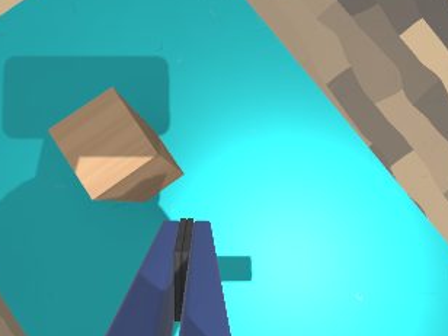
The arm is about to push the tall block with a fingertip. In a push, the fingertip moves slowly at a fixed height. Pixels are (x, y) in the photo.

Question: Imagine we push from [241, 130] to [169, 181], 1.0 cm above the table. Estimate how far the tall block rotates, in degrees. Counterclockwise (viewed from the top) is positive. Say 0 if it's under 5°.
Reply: -43
